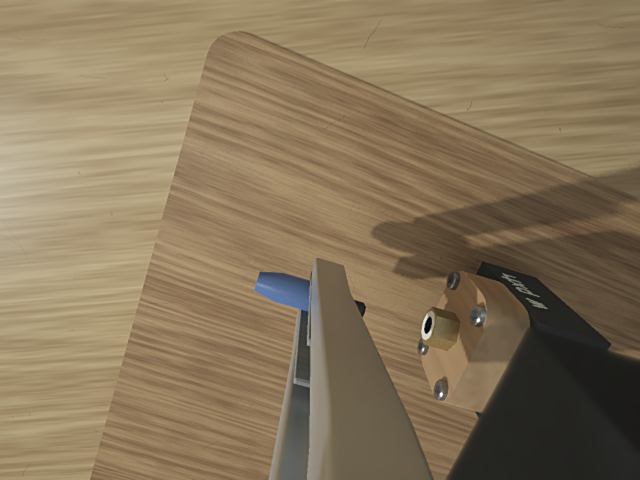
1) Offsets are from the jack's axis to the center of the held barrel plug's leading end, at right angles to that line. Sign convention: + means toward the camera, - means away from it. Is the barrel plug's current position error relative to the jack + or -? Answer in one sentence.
The error is +.
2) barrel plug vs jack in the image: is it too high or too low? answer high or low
low
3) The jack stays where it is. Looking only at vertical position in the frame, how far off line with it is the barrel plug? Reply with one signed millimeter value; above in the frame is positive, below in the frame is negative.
-1.3 mm
